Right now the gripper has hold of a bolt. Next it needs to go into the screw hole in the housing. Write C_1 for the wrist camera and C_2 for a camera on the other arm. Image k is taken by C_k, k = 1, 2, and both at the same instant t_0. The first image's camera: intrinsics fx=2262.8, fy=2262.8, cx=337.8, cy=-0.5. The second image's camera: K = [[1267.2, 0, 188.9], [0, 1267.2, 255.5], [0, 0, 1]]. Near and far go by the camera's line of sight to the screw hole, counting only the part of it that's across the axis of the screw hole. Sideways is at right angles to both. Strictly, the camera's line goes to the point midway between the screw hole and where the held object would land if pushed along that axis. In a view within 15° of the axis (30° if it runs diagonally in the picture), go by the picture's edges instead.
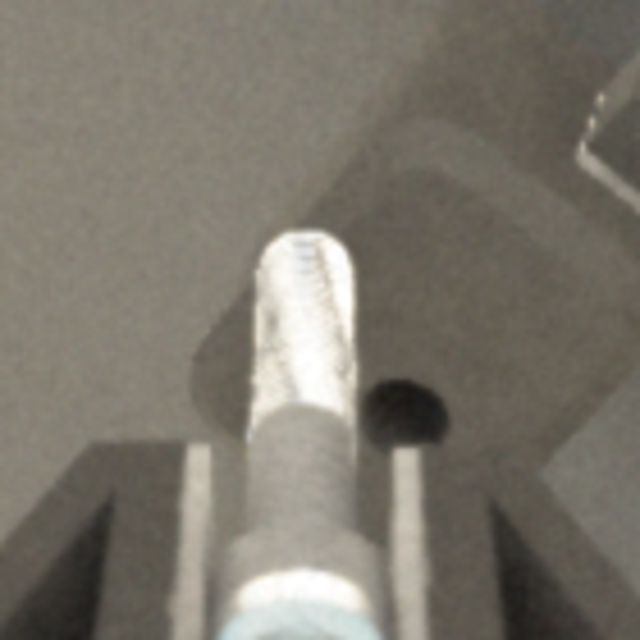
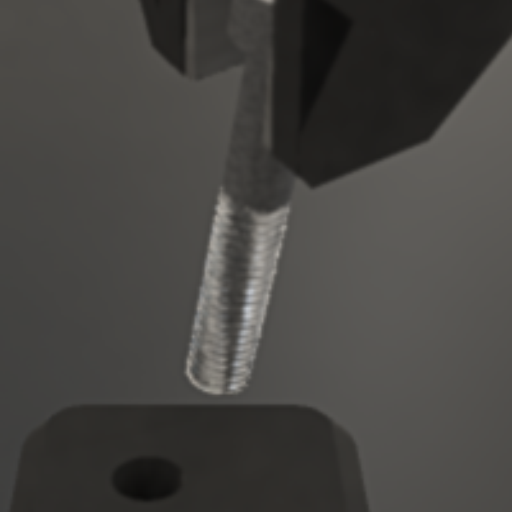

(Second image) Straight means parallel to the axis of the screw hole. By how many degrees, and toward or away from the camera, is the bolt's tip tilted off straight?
11 degrees, away from the camera.

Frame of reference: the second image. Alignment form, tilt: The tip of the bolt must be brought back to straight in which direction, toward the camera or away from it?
The tip must be brought back 11° toward the camera.

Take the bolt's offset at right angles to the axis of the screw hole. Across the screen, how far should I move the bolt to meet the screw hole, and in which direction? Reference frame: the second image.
6.2 mm to the left

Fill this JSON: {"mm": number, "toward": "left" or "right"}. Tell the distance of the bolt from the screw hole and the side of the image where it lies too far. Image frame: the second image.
{"mm": 6.2, "toward": "right"}

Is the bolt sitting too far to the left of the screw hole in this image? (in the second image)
No

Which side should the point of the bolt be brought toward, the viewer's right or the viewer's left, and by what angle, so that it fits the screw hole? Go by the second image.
The viewer's right, 8°

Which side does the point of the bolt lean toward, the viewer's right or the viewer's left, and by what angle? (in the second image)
The viewer's left, 8°

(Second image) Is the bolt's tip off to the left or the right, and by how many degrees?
The left, 8°

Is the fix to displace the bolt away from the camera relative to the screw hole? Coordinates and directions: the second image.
No

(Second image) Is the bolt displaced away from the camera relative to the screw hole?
Yes
